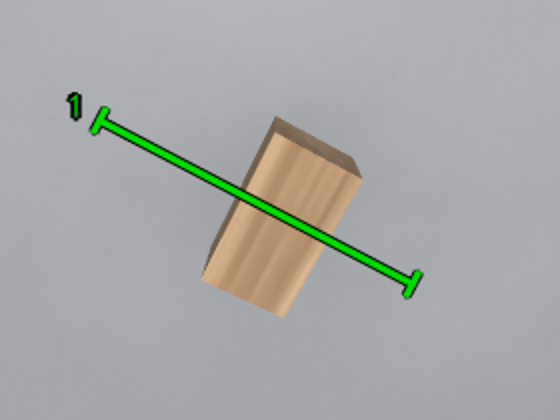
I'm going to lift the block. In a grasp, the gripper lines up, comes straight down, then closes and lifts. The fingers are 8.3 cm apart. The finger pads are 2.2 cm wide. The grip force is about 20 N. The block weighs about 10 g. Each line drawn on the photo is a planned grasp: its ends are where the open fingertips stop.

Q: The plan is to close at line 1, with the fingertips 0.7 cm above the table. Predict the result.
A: It's held firmly, and lifts cleanly.
